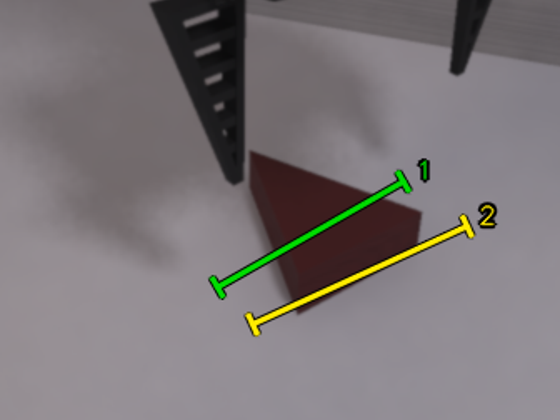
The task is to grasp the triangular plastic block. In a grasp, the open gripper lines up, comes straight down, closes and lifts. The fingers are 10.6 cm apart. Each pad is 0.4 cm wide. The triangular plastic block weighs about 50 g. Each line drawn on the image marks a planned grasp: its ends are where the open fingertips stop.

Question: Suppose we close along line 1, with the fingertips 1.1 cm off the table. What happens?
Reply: It's held firmly, and lifts cleanly.
